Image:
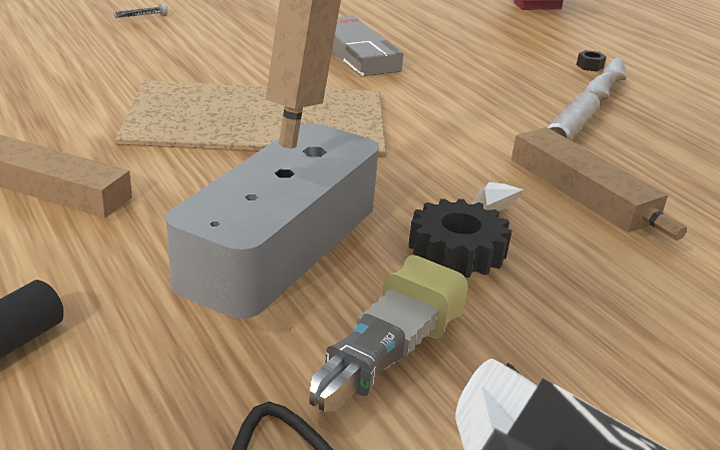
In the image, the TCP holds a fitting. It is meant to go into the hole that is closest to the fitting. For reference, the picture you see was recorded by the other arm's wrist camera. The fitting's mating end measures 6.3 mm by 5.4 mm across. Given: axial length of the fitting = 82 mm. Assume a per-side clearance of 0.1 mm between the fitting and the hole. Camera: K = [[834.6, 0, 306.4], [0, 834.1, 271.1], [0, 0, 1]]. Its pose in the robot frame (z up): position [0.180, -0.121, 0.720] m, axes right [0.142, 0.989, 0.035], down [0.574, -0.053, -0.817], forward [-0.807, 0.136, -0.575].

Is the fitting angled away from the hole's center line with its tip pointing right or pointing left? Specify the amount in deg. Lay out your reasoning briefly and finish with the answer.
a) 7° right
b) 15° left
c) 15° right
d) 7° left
Tip at (287, 146)
30 mm back along its center line: (301, 59)
If it were straight, that would be at (289, 62)
The difference has a component of 11.9 px right
At about 3.04 px/mm, that's 11.9 / 3.04 = 3.9 mm
Its top leans asin(3.9 / 30) = 7° that way, so its tip points left
Answer: d

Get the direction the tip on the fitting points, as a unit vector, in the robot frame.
[0.16, -0.15, -0.97]

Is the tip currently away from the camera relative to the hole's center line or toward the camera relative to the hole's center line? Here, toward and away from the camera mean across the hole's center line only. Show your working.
Tip at (287, 146), hole at (284, 173)
Gap along the axis ≈ 8.6 mm
Pushed straight in, it lands at (286, 168)
Its miss has a component of 5.4 px away from the camera
Scale that way ≈ 1.36 px/mm
Offset = 5.4 / 1.36 = 4.0 mm
Answer: away

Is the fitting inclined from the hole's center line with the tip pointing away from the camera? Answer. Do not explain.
no

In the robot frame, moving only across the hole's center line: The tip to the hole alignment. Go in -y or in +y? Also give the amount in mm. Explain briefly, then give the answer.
Move right ≈ -0.8 mm, along [0.13, 0.99, 0.00]
Move away from the camera ≈ -4.0 mm, along [-0.99, 0.13, 0.00]
y: -0.8 × 0.99 + -4.0 × 0.13 = -1.3 mm
Answer: -y, 1.3 mm

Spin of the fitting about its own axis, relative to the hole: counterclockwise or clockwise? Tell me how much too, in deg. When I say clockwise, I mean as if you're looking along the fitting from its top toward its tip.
clockwise, 3°

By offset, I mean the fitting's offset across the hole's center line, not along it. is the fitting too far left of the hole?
no

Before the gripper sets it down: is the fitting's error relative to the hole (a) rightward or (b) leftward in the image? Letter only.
a
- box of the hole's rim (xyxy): [275, 169, 293, 177]
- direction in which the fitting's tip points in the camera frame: [-0.16, 0.90, 0.41]
